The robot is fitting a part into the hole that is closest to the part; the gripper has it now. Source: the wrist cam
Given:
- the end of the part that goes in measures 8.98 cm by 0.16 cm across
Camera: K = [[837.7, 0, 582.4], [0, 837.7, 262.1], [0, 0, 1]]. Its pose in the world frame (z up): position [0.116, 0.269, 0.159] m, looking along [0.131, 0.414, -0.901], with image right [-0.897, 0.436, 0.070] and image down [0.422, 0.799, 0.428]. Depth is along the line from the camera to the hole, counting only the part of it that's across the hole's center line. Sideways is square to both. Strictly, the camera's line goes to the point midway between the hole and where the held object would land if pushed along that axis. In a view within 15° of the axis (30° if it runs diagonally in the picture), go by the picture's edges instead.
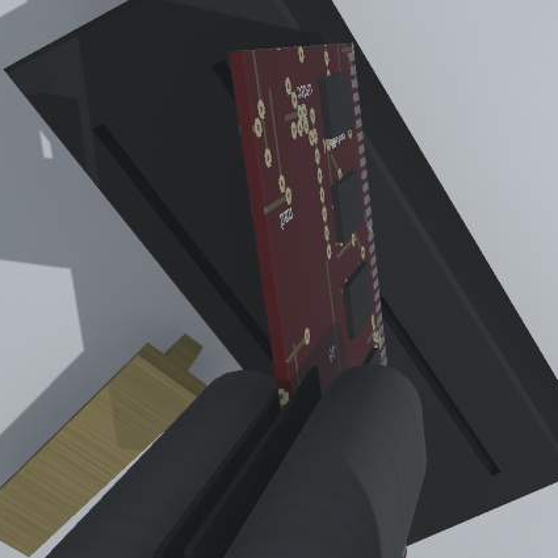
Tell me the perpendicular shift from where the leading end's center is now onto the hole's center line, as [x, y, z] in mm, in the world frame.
[1.2, -1.3, 0.0]
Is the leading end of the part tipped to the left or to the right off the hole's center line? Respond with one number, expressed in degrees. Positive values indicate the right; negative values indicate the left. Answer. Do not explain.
+5
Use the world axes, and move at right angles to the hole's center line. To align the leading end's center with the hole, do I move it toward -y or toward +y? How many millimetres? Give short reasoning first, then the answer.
Move to the right ≈ -1.8 mm, along [-0.68, 0.73, 0.00]
Move further from the camera ≈ 0.0 mm, along [0.73, 0.68, 0.00]
y: -1.8 × 0.73 + 0.0 × 0.68 = -1.3 mm
Answer: -y, 1.3 mm
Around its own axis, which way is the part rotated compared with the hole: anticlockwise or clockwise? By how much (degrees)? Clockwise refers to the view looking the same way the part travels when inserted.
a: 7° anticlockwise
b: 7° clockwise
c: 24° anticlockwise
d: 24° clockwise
d
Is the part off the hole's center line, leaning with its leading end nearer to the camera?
no
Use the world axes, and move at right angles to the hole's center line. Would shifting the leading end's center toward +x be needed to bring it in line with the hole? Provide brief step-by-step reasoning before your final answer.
Move to the right ≈ -1.8 mm, along [-0.68, 0.73, 0.00]
Move further from the camera ≈ 0.0 mm, along [0.73, 0.68, 0.00]
x: -1.8 × -0.68 + 0.0 × 0.73 = 1.2 mm
Answer: yes
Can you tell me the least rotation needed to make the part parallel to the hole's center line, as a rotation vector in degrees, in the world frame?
[-10, 3, 0]
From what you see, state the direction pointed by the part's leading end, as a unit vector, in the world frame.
[0.05, 0.17, -0.98]
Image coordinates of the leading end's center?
[377, 319]
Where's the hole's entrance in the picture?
[374, 294]
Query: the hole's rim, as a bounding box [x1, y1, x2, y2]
[218, 69, 497, 470]
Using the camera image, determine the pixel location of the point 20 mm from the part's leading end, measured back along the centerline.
[351, 365]
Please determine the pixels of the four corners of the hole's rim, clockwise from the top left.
[218, 76], [230, 69], [497, 466], [487, 470]
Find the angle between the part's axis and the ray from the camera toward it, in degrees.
22°
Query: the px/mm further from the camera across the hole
5.0
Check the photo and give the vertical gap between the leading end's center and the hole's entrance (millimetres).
7.8 mm
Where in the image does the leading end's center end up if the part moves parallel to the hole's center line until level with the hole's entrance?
[384, 297]
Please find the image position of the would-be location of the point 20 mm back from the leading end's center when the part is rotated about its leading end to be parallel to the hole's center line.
[357, 386]
